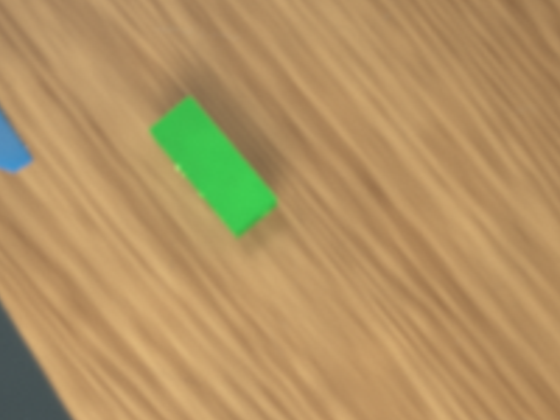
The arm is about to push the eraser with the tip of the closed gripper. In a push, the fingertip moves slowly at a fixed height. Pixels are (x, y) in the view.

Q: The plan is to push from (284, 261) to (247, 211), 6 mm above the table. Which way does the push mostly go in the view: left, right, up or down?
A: up

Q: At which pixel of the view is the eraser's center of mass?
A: (214, 168)

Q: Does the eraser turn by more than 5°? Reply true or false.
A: false
